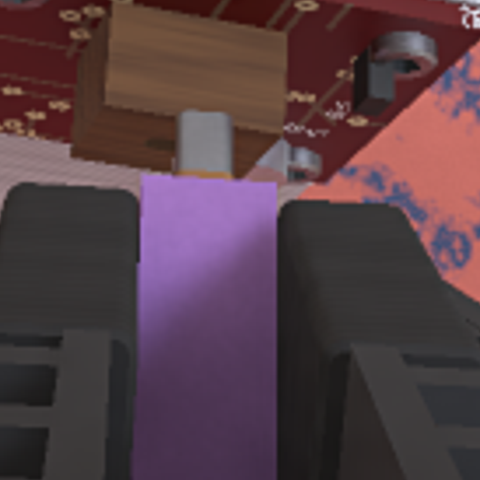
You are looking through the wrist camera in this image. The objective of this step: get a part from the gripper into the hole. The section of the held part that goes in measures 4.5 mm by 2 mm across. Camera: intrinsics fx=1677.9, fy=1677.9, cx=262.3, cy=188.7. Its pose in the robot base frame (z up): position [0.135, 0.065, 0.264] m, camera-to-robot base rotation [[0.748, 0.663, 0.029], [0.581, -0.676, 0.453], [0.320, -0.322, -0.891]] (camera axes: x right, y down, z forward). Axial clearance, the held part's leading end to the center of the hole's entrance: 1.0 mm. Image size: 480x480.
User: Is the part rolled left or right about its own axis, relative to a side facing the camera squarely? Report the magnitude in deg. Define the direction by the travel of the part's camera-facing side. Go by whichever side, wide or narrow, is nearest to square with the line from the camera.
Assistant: Hard to tell from this view: somewhere between 11° left and 18° right. I'd look again from closer, or from another side.

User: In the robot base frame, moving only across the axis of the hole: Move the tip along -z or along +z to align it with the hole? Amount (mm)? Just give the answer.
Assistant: -z, 9.2 mm

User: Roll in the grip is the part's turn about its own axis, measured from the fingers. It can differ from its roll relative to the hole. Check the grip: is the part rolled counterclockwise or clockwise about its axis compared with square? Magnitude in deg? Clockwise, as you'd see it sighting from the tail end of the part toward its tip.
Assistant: Can't tell exactly from this view: somewhere between 10° clockwise and 19° counterclockwise. A closer look or another angle would help.

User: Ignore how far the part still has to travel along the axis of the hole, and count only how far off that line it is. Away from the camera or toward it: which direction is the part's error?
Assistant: Toward the camera.

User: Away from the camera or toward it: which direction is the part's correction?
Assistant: Away from the camera.

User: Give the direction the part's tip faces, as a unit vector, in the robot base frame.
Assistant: [-0.57, 0.81, -0.15]

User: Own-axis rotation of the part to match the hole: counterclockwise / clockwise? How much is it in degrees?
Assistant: Unclear from this view: probably between 21° clockwise and 8° counterclockwise. I'd look again from closer, or from another side.

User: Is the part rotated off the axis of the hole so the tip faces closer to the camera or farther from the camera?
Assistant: farther

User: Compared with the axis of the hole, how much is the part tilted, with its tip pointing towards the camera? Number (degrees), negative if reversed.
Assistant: -9

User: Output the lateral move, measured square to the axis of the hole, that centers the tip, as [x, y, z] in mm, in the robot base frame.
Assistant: [0.1, 0.1, -9.2]

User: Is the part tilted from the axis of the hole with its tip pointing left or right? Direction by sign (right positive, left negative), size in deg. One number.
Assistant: -2

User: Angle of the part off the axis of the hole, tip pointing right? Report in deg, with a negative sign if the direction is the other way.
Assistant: -2

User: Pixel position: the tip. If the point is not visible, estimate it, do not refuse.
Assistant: (204, 118)

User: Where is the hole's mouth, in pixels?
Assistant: (174, 146)

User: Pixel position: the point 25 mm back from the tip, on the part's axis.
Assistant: (198, 419)

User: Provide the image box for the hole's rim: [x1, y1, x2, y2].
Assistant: [143, 138, 204, 155]

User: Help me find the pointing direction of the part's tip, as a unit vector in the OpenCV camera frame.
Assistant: [0.00, -0.87, 0.49]

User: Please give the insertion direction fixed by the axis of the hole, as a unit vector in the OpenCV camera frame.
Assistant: [0.04, -0.93, 0.35]

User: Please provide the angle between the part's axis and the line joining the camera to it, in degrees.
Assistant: 58°

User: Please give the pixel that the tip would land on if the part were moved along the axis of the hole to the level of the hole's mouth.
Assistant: (205, 106)

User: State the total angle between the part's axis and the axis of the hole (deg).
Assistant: 9°
